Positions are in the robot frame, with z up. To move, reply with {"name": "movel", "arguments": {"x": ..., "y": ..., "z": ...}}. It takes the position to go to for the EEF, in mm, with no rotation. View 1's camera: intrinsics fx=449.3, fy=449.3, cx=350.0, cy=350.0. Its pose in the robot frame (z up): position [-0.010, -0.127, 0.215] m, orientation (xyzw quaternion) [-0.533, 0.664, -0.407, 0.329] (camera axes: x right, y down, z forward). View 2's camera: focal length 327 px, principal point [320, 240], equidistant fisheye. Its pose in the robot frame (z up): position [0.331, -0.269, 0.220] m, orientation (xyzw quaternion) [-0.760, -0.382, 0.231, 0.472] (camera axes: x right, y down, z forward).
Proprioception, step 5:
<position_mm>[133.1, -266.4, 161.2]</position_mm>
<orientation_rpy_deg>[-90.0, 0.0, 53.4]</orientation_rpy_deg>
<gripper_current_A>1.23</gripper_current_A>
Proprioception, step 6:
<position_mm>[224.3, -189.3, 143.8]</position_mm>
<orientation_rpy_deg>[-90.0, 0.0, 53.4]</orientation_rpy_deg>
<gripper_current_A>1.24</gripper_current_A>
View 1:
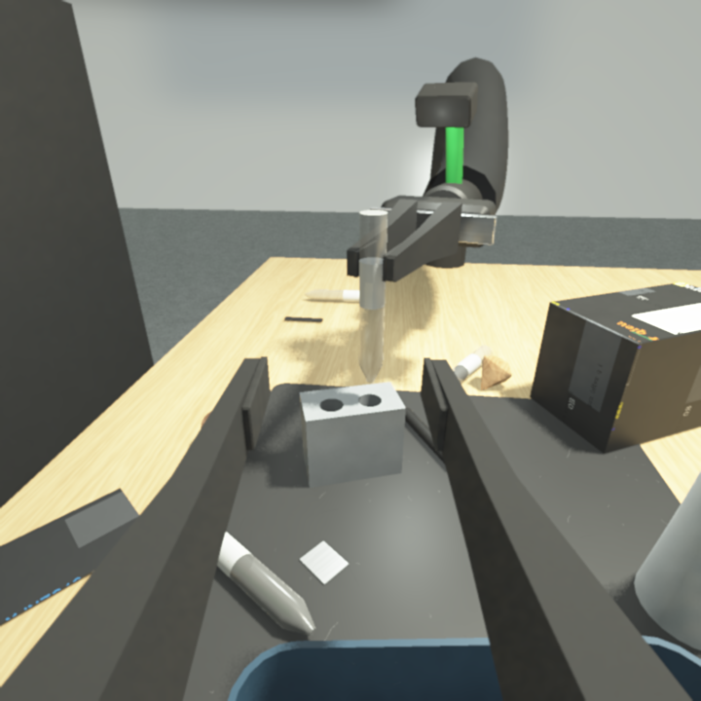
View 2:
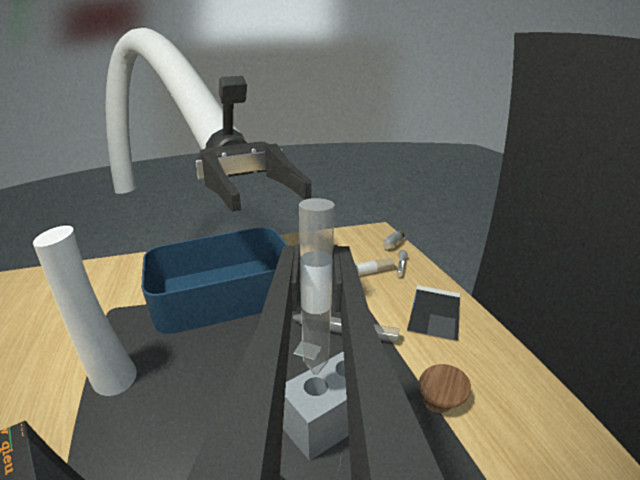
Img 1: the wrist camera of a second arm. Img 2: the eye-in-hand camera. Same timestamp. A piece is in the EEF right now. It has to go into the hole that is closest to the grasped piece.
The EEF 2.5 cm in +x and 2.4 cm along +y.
{"name": "movel", "arguments": {"x": 249.3, "y": -165.3, "z": 143.8}}
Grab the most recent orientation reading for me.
[-90.0, 0.0, 53.4]
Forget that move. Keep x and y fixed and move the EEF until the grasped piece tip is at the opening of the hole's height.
{"name": "movel", "arguments": {"x": 224.3, "y": -189.3, "z": 129.9}}
